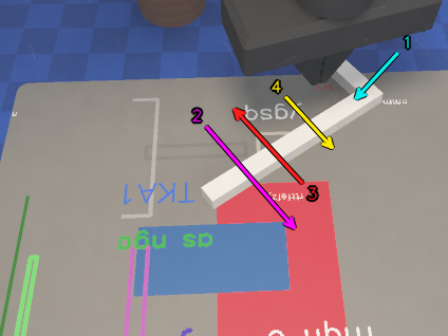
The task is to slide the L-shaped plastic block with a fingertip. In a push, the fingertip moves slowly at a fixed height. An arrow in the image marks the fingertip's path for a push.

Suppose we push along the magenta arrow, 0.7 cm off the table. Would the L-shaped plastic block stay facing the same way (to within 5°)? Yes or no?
No
